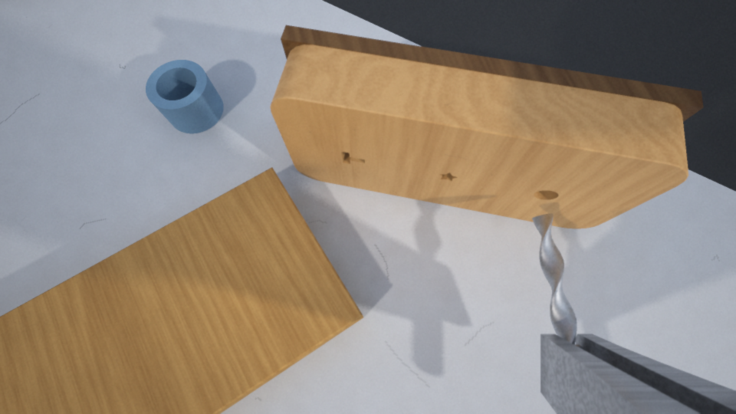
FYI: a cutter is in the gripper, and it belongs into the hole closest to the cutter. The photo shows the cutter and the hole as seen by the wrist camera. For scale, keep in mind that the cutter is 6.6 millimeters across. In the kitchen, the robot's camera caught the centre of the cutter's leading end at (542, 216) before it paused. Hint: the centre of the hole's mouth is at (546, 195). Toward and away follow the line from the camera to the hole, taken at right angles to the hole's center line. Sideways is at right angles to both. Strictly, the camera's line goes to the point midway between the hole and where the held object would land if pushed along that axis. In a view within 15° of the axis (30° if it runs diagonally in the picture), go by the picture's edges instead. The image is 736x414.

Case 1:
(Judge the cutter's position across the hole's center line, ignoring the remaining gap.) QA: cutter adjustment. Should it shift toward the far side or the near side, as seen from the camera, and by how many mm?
Far side, 2 mm

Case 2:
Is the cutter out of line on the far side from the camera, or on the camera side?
On the camera side, 2 mm.
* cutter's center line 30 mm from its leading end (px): (562, 312)
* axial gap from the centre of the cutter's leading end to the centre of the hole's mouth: 9 mm
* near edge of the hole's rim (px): (546, 190)

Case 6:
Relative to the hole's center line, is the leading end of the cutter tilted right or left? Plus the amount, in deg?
left, 12.0°
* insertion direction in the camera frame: [0.21, -0.92, 0.34]
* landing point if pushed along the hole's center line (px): (543, 192)
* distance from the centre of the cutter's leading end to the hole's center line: 2 mm
